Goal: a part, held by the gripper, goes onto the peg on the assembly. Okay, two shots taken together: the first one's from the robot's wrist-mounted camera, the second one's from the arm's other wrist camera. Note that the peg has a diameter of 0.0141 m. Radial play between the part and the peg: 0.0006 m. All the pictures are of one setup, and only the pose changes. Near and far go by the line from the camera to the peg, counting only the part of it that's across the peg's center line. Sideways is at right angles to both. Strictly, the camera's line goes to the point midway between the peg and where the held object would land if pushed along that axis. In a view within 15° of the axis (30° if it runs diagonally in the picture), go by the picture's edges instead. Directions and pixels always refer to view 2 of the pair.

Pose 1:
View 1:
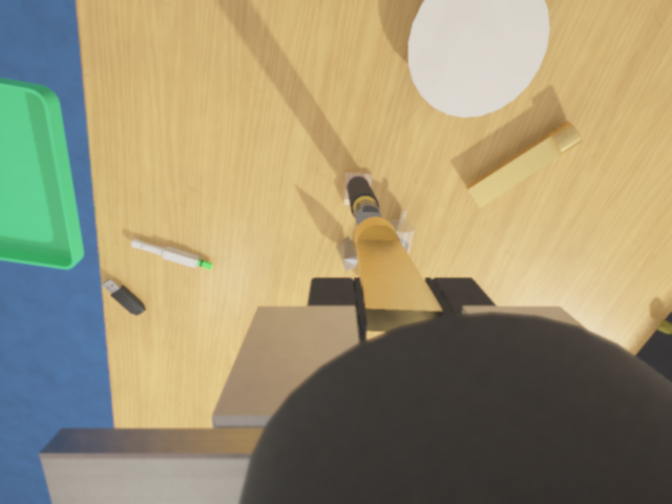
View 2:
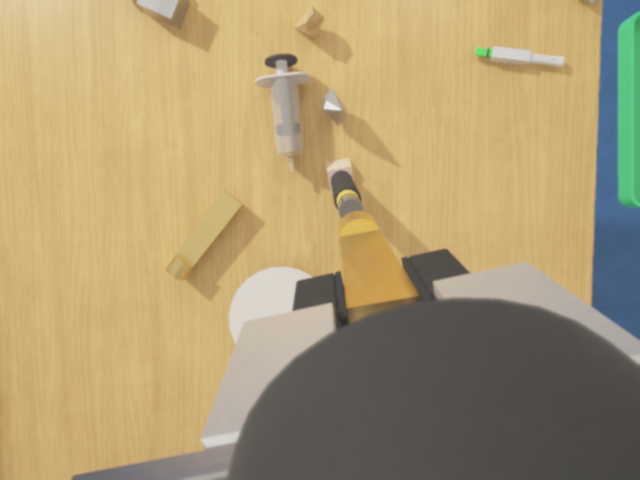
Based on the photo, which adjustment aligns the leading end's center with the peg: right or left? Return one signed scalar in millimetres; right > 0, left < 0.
0.0
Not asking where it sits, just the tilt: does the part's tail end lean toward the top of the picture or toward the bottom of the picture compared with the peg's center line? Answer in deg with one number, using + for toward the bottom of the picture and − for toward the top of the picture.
0.0
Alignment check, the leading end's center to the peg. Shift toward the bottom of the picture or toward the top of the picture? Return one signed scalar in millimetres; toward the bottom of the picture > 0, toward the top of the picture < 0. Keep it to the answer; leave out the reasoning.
0.0
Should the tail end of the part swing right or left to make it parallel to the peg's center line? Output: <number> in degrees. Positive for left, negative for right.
0.0
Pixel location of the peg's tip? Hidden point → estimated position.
(351, 211)
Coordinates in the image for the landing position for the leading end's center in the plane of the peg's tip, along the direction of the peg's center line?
(351, 211)
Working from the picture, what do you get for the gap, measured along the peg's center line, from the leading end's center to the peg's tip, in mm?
38.9 mm

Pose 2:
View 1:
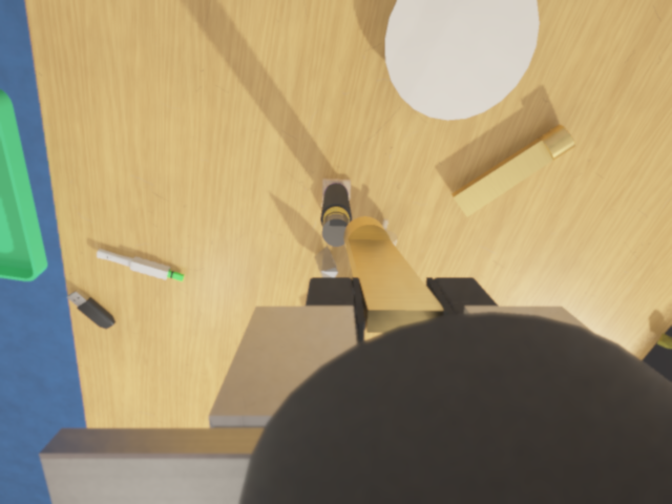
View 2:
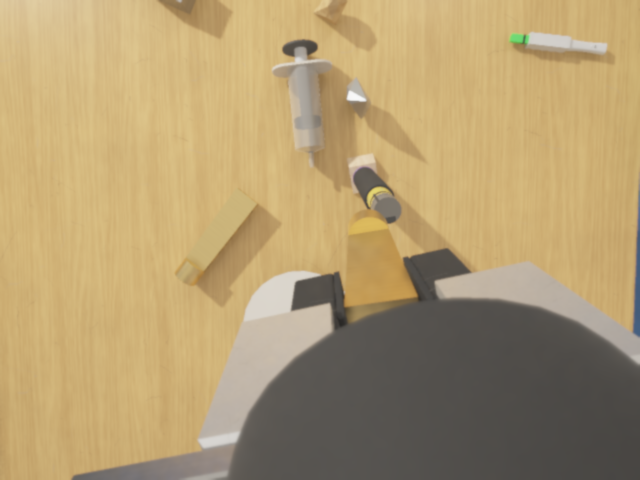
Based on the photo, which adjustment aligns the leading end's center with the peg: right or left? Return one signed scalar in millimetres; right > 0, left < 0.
12.7
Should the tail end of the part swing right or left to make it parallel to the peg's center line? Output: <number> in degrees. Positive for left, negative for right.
-3.6
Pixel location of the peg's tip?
(387, 210)
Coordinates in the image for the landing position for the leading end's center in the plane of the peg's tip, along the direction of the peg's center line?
(364, 220)
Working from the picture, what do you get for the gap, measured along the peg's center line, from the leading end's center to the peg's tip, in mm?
15.1 mm

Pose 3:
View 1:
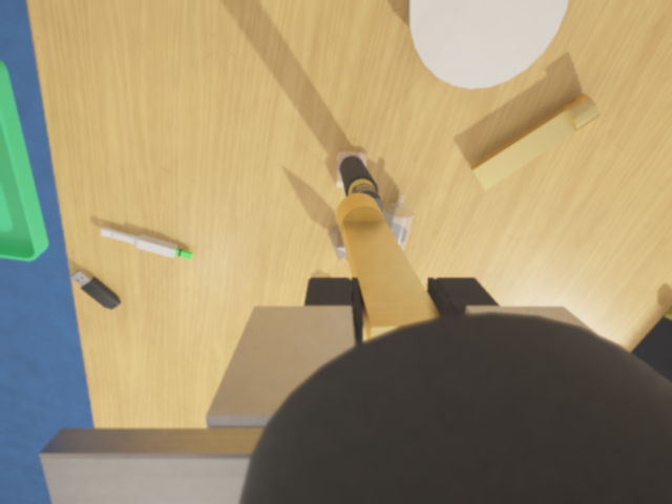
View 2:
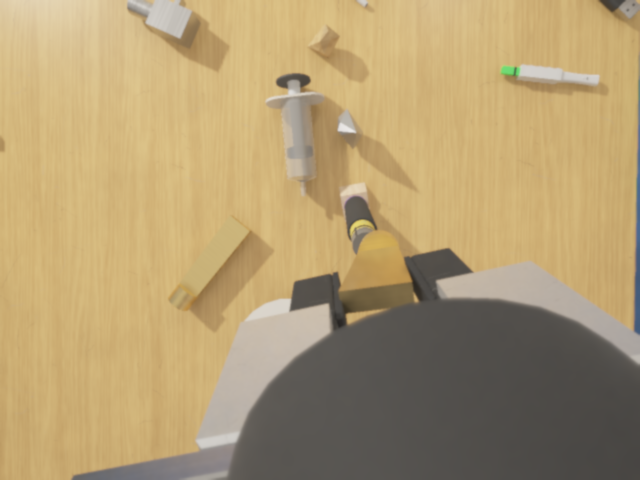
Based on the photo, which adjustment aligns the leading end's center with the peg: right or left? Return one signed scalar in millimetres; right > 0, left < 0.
-5.6
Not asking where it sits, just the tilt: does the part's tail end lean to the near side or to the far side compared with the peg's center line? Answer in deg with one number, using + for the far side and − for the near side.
-8.8
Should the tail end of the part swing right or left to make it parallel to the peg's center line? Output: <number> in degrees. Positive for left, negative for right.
-4.1
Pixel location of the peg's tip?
(366, 245)
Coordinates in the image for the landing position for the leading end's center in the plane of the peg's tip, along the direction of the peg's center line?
(376, 242)
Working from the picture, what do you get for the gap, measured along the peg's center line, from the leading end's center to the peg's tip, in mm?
12.6 mm
